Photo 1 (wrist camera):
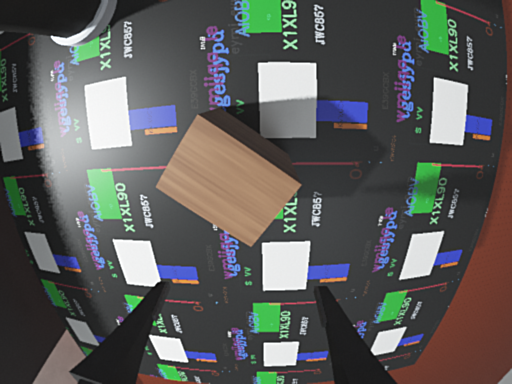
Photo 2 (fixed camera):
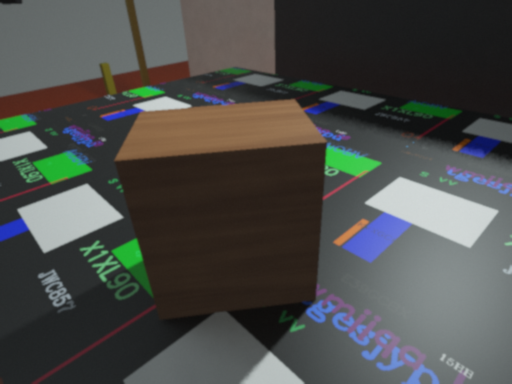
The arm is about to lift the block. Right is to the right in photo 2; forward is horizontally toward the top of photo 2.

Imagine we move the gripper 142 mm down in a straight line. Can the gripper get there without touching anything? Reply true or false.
false
